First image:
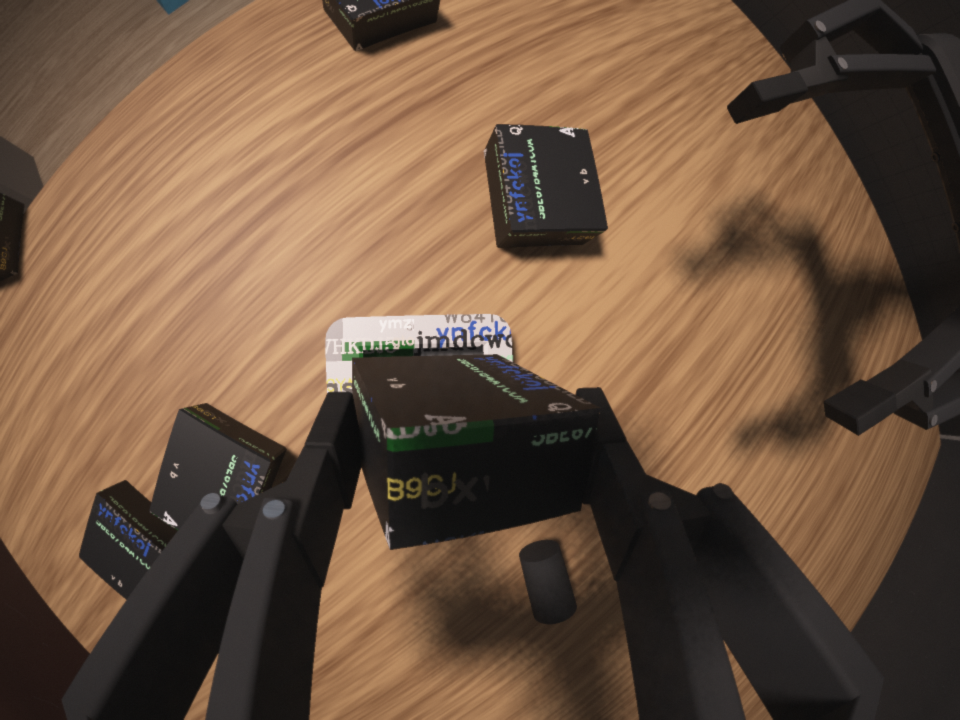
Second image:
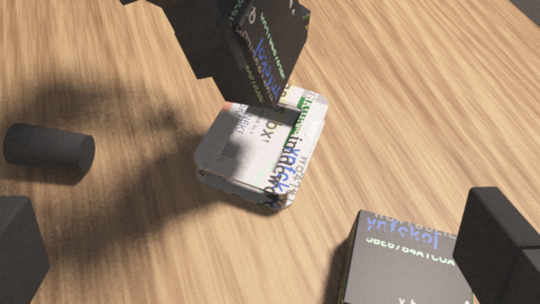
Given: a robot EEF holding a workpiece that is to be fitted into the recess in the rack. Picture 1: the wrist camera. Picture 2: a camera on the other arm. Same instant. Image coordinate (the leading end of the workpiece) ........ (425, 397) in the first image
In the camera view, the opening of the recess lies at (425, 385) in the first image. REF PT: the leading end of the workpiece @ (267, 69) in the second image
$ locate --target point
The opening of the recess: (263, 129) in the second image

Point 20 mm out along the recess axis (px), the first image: (428, 388)
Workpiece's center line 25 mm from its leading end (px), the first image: (451, 425)
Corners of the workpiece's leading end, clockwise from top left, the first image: (354, 359), (493, 356), (487, 427), (356, 439)
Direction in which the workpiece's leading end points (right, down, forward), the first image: [-0.40, -0.23, 0.89]
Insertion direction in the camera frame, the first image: [-0.20, 0.02, 0.98]
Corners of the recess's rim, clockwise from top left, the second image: (254, 93), (303, 108), (274, 172), (219, 153)
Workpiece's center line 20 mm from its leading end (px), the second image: (257, 43)
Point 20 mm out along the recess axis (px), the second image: (265, 106)
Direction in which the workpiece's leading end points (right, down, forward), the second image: [0.25, 0.51, 0.82]
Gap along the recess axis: 45.1 mm
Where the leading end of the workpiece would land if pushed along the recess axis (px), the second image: (263, 126)
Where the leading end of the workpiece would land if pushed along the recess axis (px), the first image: (418, 388)

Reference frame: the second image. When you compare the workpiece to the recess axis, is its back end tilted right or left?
Left

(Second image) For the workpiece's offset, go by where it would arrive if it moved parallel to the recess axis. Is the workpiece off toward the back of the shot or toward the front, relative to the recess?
Toward the back

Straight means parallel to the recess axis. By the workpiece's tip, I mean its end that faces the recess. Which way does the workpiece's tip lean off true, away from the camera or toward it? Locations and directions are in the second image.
Away

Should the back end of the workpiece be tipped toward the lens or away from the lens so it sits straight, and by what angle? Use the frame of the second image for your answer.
Away from the lens, 7.3°

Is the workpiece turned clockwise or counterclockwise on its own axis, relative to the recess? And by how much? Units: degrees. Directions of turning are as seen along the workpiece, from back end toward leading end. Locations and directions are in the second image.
2.0° clockwise

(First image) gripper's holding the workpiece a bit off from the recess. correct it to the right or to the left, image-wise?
to the right

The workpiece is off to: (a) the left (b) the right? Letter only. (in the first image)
a
